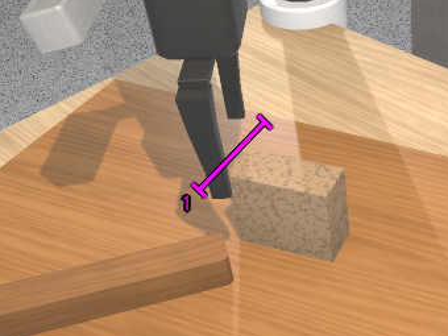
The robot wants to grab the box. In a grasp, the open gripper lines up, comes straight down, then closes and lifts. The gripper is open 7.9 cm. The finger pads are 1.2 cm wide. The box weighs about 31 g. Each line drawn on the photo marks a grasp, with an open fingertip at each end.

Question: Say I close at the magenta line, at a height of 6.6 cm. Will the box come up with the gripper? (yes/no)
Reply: no
